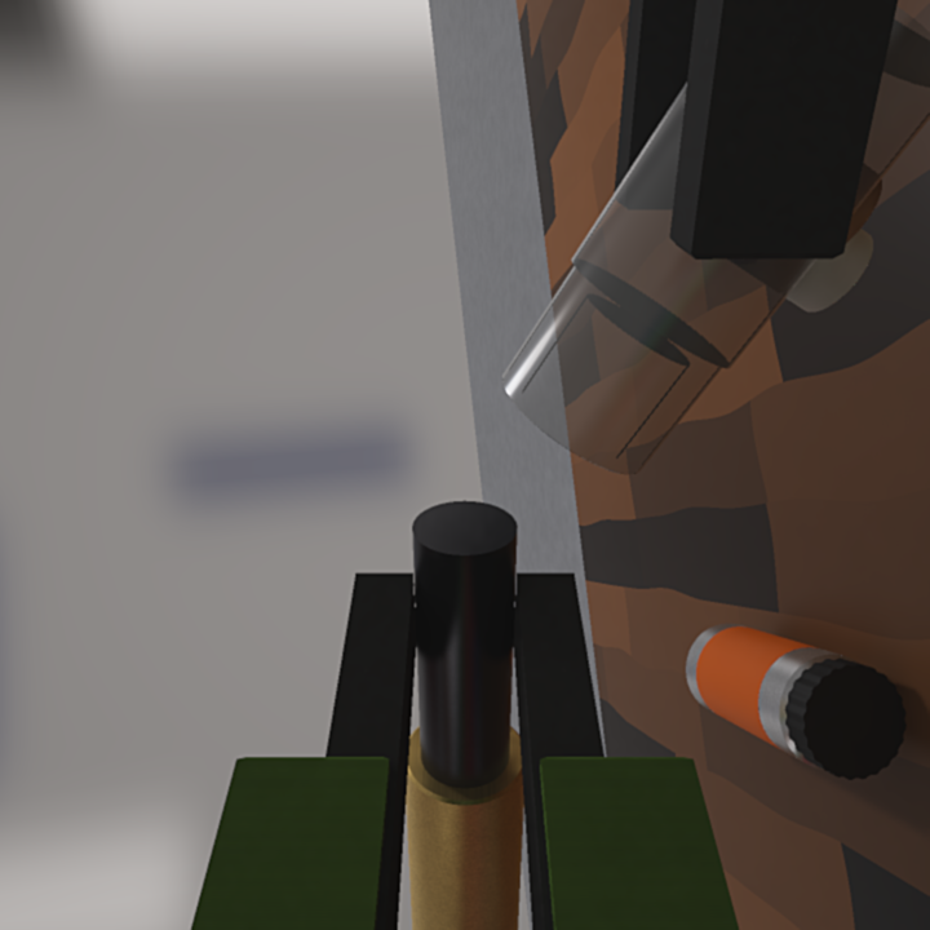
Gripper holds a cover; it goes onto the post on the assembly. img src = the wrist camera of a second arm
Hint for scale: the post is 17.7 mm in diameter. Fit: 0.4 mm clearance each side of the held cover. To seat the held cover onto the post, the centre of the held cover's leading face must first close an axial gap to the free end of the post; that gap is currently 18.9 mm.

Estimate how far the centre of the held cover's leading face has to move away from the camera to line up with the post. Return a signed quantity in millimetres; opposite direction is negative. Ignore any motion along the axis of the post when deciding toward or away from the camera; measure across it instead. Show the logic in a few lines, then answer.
Leading end at (571, 421), post at (464, 526)
Gap along the axis ≈ 18.9 mm
Pushed straight on, it lands at (565, 524)
Its miss has a component of 5.4 px farther from the camera
Scale that way ≈ 3.06 px/mm
Offset = 5.4 / 3.06 = 1.8 mm
Final answer: -1.8

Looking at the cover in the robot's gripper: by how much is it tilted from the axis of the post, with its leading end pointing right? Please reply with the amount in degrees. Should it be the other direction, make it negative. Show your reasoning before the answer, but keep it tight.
Leading end at (571, 421)
20 mm back along its center line: (649, 314)
If it were straight, that would be at (580, 294)
The difference has a component of 70.6 px right
At about 6.92 px/mm, that's 70.6 / 6.92 = 10.2 mm
Its rear end leans asin(10.2 / 20) = 31° that way, so its leading end points left
Final answer: -31

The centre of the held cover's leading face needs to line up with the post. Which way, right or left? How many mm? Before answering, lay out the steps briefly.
Leading end at (571, 421), post at (464, 526)
Gap along the axis ≈ 18.9 mm
Pushed straight on, it lands at (565, 524)
Its miss has a component of 100.1 px right
Scale that way ≈ 5.97 px/mm
Offset = 100.1 / 5.97 = 16.8 mm
Final answer: left, 16.8 mm
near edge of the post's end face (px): (460, 555)
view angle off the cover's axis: 73 degrees
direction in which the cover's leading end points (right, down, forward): [-0.51, 0.76, 0.41]
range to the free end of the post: 12.9 cm
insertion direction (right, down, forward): [0.00, 0.90, 0.44]
